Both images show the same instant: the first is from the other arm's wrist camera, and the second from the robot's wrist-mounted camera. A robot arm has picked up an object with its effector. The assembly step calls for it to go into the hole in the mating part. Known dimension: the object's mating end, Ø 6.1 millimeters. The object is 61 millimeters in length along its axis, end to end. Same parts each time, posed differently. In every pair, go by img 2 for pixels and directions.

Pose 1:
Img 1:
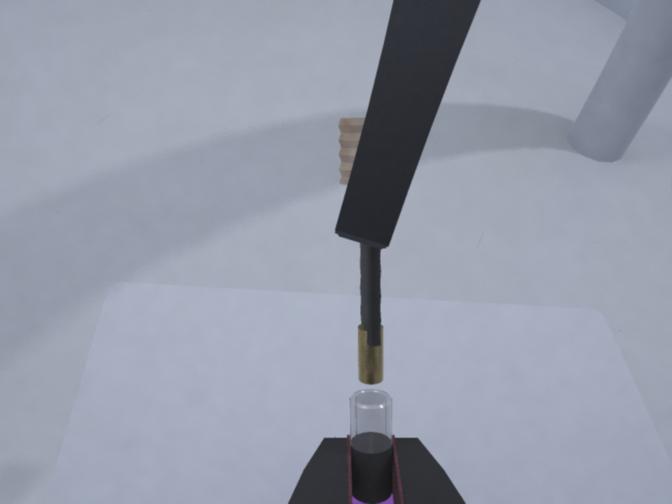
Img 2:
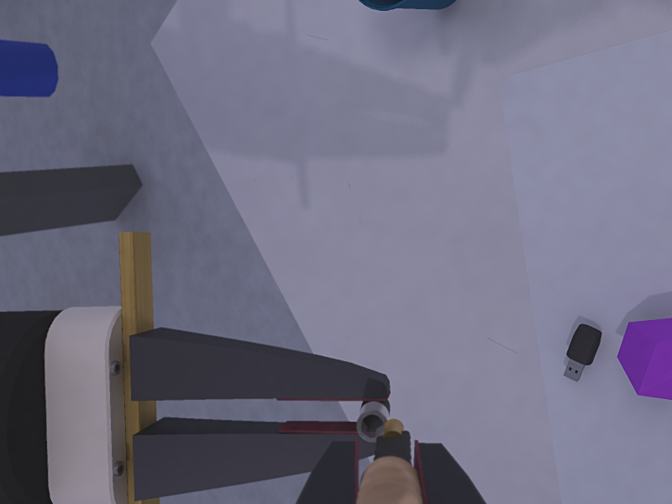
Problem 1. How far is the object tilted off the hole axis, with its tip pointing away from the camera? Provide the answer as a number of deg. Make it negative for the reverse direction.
0.0
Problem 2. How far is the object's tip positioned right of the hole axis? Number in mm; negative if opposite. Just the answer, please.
6.5
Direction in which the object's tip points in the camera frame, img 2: [0.11, 0.03, 0.99]

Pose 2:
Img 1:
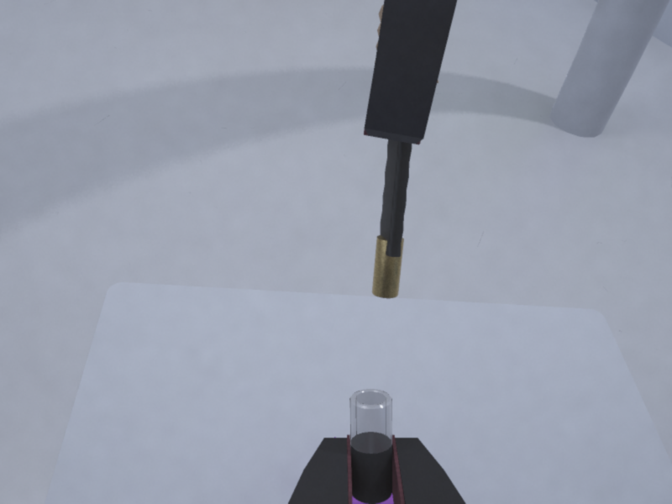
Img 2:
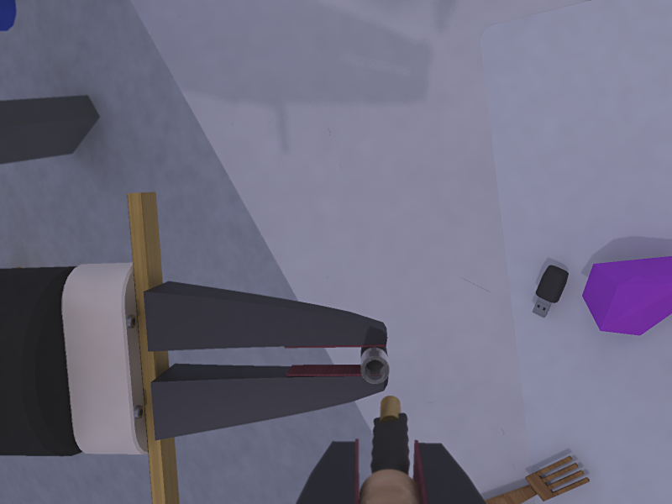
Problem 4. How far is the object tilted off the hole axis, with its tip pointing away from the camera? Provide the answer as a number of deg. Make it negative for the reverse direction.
-5.0
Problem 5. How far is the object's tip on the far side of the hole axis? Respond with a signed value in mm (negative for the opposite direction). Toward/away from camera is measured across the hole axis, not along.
3.8
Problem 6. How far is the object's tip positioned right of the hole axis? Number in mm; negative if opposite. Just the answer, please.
3.9
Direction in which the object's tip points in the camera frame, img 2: [0.09, -0.18, 0.98]

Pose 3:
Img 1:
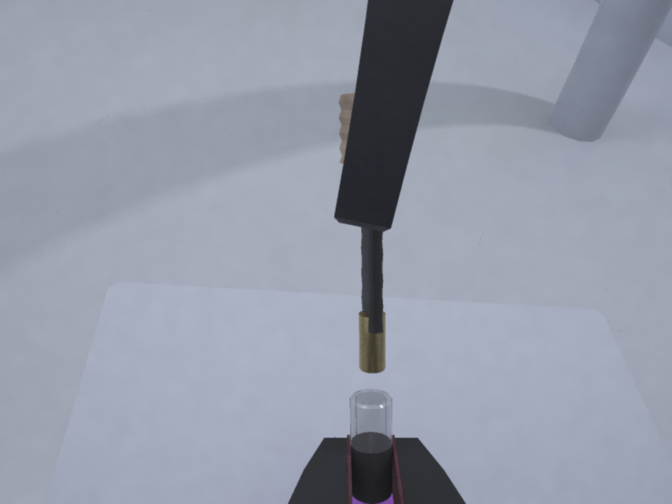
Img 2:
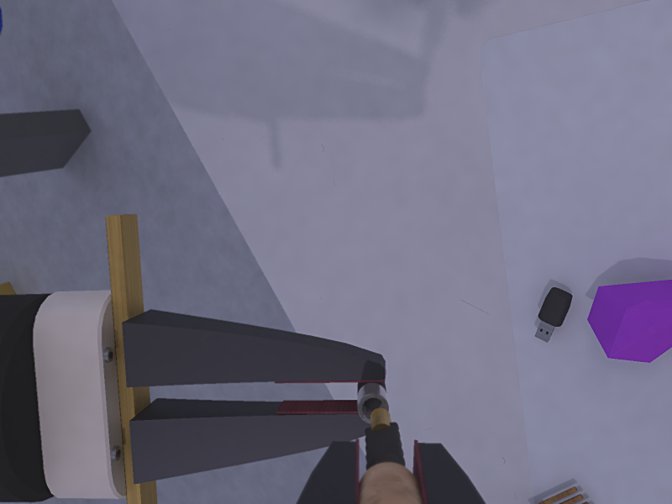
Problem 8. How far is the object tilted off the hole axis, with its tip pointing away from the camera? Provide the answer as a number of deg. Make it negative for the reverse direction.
0.0
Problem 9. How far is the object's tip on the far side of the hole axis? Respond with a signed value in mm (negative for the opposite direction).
0.6
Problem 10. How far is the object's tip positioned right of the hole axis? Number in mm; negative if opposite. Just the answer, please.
1.9
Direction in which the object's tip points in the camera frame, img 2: [0.03, -0.07, 1.00]
